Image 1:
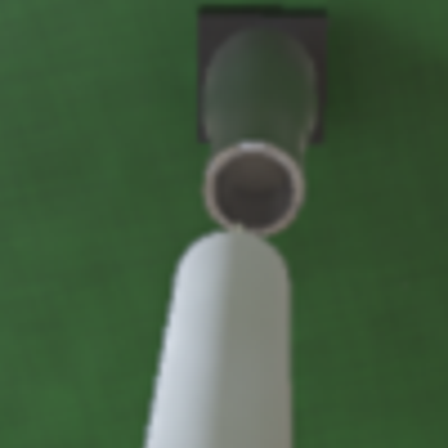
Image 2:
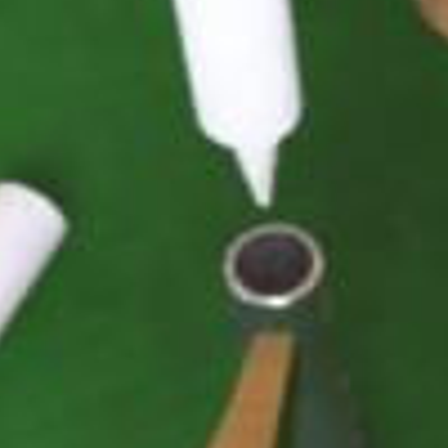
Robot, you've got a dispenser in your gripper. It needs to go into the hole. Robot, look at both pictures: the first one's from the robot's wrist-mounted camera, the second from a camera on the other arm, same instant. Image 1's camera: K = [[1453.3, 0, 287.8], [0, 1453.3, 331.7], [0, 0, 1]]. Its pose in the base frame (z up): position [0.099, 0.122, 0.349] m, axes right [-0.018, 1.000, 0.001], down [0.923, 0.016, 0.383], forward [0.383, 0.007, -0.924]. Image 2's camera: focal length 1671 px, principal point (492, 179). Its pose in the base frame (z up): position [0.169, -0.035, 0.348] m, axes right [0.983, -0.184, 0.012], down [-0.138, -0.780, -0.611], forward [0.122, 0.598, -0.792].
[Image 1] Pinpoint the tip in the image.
(237, 230)

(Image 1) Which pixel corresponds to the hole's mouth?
(253, 191)

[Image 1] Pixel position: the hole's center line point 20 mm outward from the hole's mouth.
(250, 233)

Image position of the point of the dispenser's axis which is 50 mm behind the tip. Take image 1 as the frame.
(225, 374)

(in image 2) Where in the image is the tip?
(264, 202)

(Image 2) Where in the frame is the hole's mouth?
(273, 262)

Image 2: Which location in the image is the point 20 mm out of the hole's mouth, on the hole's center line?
(260, 185)

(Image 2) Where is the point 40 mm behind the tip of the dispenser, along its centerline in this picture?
(234, 14)

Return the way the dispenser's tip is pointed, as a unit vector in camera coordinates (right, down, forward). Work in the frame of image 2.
[-0.01, 0.62, 0.79]

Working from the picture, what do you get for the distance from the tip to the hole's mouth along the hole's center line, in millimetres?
18.3 mm

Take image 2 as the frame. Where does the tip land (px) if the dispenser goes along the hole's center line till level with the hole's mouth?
(275, 272)

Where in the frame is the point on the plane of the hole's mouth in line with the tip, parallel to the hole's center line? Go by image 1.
(241, 192)

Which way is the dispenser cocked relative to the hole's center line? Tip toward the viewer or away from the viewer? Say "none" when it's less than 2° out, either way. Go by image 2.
none

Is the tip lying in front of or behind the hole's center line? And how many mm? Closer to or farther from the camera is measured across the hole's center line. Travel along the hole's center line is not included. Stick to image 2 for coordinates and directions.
In front, 2.0 mm

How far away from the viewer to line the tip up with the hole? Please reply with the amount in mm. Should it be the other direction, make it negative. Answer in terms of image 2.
2.0

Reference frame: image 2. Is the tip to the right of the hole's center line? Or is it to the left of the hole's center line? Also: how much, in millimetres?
Right, 0.1 mm

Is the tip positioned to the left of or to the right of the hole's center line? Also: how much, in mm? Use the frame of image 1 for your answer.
Left, 1.9 mm

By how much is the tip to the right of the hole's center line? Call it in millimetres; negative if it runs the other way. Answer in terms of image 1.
-1.9
